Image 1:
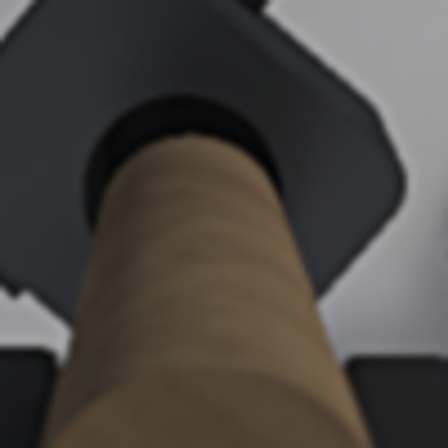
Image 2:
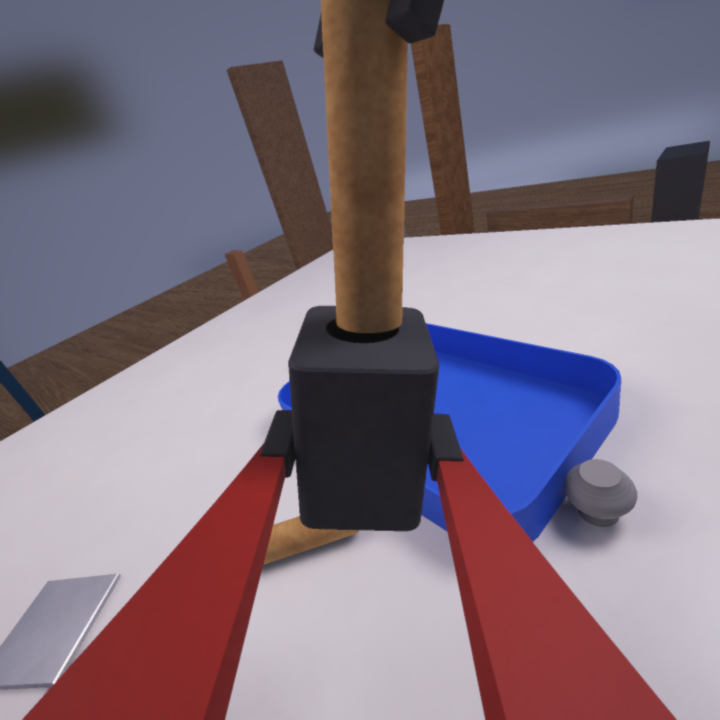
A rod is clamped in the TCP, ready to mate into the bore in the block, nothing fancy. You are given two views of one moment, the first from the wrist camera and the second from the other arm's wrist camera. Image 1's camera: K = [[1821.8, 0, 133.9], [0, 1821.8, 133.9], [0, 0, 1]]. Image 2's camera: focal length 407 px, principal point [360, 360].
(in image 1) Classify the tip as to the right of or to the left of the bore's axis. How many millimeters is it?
Right, 1.1 mm

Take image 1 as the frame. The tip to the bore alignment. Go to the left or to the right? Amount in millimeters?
Left, 1.1 mm

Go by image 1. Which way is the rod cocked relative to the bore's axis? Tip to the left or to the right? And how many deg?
Left, 3.8°

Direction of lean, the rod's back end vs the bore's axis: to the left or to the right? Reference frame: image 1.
Right

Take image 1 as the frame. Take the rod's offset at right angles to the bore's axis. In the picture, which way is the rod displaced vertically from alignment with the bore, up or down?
Down

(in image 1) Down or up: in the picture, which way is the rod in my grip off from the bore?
down
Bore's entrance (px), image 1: [181, 194]
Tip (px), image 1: [190, 227]
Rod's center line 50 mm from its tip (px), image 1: [195, 316]
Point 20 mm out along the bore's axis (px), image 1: [170, 220]
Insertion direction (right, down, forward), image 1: [0.09, -0.11, 0.99]
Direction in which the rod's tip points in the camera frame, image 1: [0.02, -0.12, 0.99]
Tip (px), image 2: [369, 321]
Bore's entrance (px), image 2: [362, 327]
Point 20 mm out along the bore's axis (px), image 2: [363, 267]
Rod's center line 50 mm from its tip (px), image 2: [366, 156]
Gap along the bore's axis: 0.8 mm
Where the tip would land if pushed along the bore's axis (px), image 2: [369, 323]
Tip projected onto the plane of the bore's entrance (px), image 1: [190, 226]
